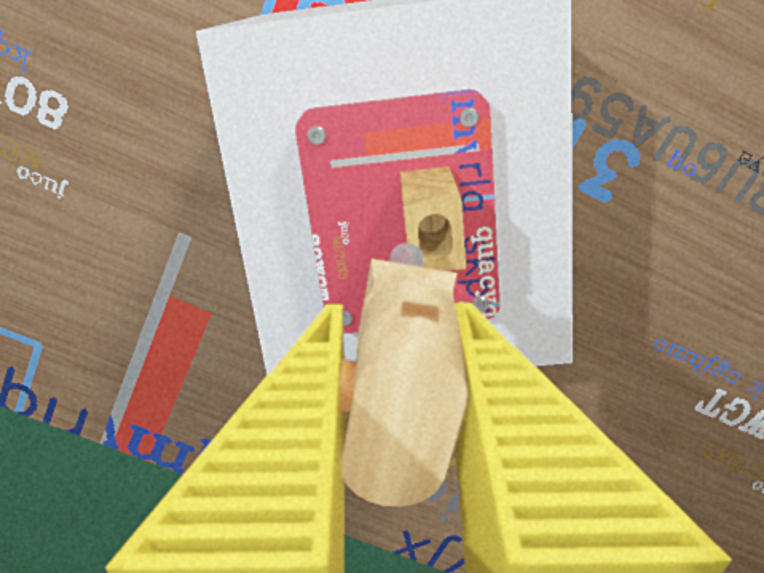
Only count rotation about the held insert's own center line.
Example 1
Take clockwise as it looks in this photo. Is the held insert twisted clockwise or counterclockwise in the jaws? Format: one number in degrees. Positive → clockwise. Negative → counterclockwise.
9.8
